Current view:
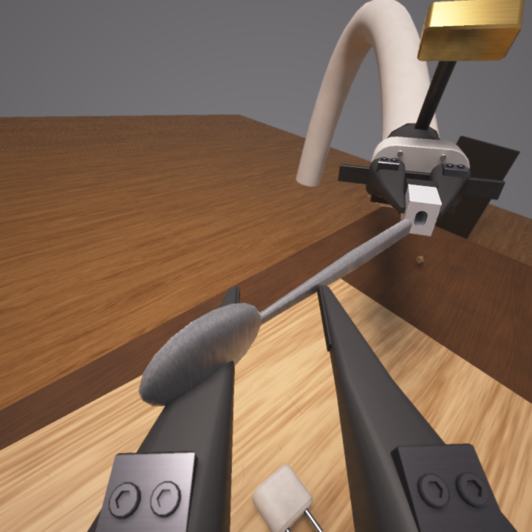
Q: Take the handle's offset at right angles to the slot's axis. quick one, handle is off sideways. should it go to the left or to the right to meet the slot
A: to the right

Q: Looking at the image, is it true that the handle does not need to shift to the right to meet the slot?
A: No

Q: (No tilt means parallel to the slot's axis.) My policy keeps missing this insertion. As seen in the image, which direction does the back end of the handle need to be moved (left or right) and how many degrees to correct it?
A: Right, 23 degrees

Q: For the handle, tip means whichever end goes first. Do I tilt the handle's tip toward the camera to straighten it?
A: Yes.

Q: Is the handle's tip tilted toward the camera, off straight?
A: No.

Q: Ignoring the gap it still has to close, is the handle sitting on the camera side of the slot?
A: Yes

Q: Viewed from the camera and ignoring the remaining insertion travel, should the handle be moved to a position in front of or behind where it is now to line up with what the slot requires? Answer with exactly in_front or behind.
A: behind
